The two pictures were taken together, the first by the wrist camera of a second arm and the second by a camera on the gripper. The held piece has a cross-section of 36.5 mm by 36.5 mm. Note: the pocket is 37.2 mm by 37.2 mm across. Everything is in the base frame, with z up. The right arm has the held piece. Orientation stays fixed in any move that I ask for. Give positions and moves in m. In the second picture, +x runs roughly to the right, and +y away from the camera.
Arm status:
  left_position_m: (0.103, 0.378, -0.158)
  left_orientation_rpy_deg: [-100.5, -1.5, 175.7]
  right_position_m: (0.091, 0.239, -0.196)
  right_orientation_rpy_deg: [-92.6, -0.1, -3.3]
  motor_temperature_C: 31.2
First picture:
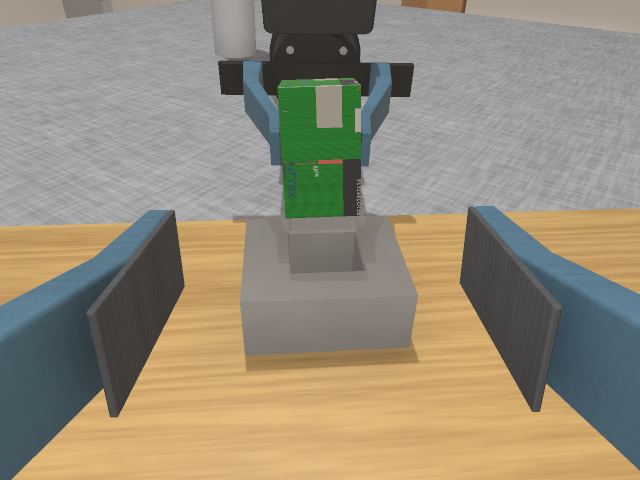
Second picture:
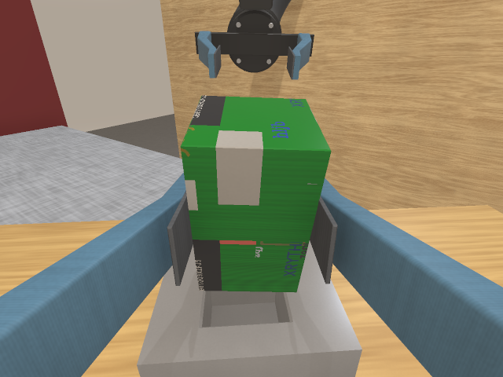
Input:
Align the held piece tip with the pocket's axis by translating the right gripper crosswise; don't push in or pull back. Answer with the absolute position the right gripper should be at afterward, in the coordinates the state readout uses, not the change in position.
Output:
(0.089, 0.244, -0.196)
